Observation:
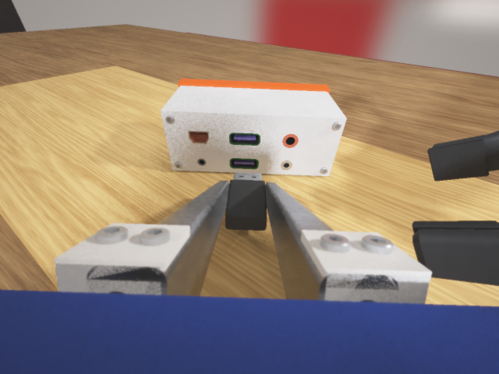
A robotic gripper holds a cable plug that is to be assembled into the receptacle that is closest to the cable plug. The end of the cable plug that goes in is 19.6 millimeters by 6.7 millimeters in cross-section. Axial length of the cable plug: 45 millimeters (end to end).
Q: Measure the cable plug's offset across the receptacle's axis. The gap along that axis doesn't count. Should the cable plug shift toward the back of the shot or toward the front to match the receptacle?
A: Toward the back

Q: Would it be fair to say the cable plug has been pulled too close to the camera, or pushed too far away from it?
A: pulled

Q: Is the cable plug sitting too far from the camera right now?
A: No

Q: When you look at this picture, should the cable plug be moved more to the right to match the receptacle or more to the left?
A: left

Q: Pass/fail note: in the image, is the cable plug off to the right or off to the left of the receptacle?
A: Off to the right
